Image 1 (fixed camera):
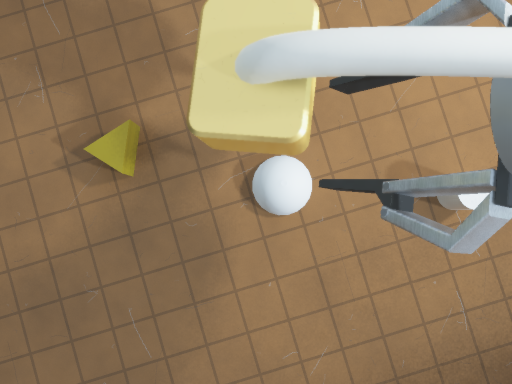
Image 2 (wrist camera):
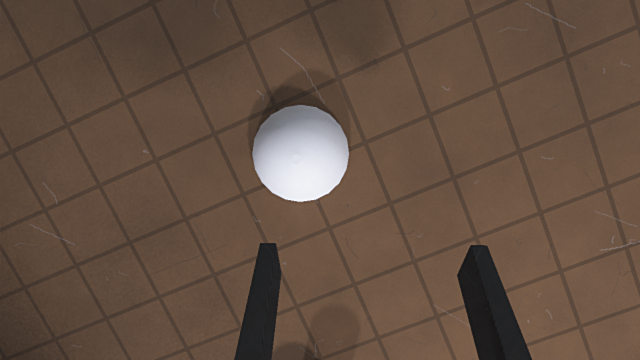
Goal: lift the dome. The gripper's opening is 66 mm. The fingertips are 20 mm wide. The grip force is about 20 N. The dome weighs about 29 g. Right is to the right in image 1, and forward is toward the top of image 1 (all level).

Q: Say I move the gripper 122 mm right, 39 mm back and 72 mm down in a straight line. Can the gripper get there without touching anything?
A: Yes
